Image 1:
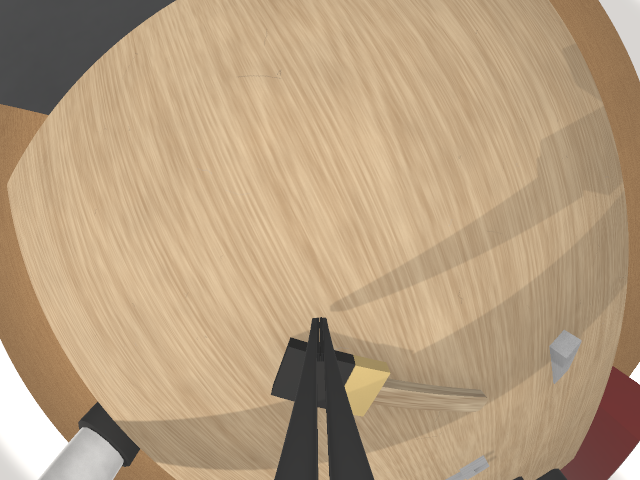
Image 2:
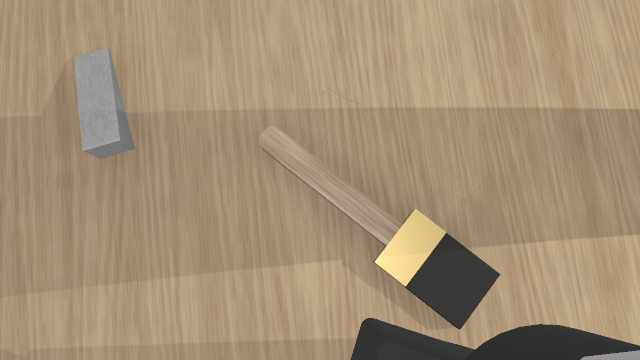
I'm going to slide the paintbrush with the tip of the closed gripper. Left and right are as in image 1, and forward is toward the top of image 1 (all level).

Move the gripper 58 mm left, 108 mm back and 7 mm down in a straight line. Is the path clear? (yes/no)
no
